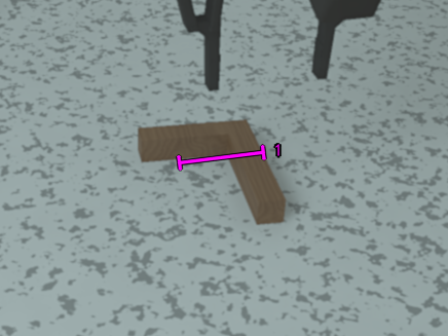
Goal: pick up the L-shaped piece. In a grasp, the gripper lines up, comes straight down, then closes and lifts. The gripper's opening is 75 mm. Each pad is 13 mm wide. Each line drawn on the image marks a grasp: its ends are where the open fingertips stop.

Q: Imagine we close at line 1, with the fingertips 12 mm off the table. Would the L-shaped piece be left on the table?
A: No.
